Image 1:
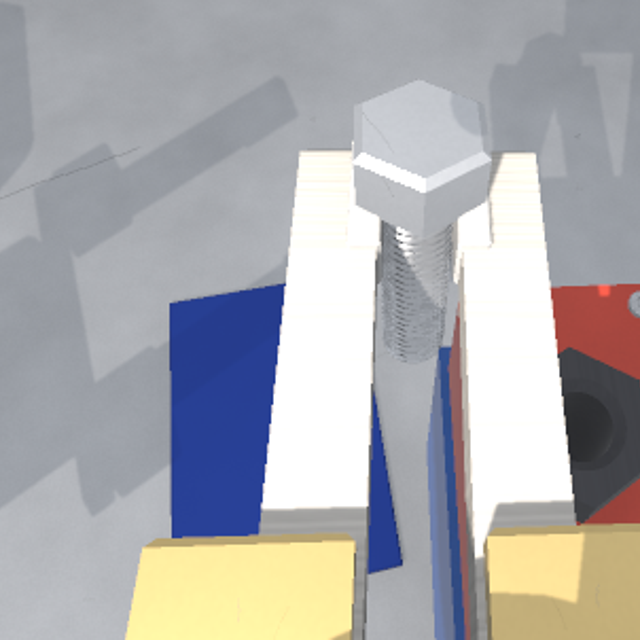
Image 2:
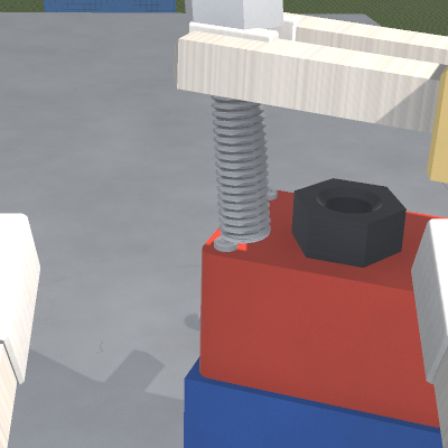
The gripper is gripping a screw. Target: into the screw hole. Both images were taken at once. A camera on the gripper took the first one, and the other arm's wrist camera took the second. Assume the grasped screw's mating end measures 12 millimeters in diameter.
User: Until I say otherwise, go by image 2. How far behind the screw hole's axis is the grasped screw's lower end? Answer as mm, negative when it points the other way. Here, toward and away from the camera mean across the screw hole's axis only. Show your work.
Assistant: Image 2: tip at [245, 233], screw hole at [349, 199]
Image 1: tip at [413, 336], screw hole at [581, 422]
Let g be the gap along the axis, d the offset away from image 2's camera, and s the offset to the right in image 2
s ≈ -24.6 mm
In image 2 it looks -9.9 mm out along the axis: 0.92 g + 0.39 d + 0.02 s = -9.9
In image 1 it looks -34.9 mm across the axis (right is positive): 0.6 d + 0.8 s = -34.9
Solving: g = 0.5 mm, d = -25.4 mm
Answer: -25.4
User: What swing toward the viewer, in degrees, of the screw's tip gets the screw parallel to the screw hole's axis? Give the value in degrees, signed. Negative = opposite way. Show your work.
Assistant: If it were straight, the screw would be seen about 64° from end-on
It's seen about 66° from end-on
Its upper end leans 66 - 64 = 2° away from the viewer, so its tip points toward the viewer
Answer: -2
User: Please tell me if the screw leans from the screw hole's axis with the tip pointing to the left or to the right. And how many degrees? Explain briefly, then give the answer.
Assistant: Tip at [245, 233]
50 mm back along its center line: [233, 15]
If it were straight, that would be at [254, 17]
The difference has a component of 20.9 px to the left
At about 4.79 px/mm, that's 20.9 / 4.79 = 4.4 mm
Its upper end leans asin(4.4 / 50) = 5° that way, so its tip points to the right
Answer: right, 5°
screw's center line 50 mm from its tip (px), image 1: [419, 170]
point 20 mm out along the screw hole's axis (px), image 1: [604, 384]
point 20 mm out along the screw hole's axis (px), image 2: [356, 125]
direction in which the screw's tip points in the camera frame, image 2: [0.03, 0.93, 0.38]
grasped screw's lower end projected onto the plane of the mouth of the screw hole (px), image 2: [245, 236]
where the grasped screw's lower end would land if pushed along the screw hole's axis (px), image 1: [413, 337]
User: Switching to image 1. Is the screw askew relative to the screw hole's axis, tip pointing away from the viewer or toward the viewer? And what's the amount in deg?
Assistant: toward, 5°
